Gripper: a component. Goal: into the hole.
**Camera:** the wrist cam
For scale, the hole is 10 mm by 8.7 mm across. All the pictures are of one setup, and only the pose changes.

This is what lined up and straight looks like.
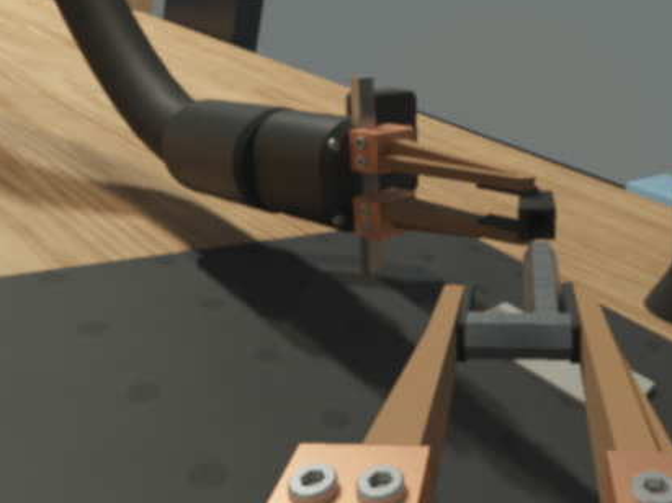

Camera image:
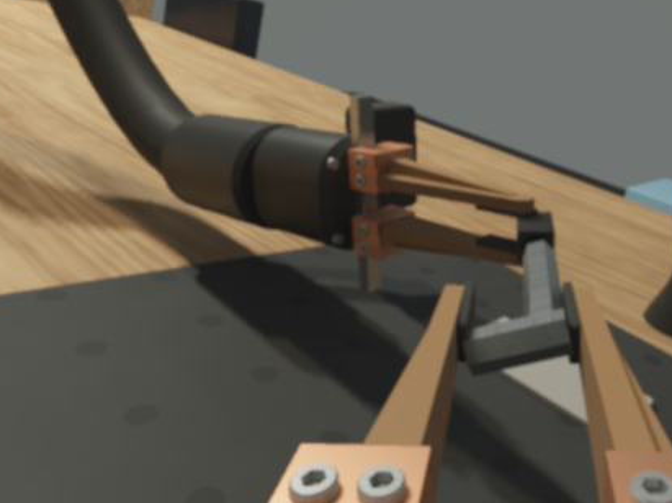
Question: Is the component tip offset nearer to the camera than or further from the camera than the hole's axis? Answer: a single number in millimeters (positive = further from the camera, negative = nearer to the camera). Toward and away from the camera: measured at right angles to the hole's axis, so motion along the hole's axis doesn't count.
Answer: -7.4

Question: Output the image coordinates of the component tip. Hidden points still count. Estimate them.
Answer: (539, 254)

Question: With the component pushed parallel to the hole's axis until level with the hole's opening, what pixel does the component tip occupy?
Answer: (536, 226)

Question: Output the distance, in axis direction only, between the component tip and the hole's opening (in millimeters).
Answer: 26.8
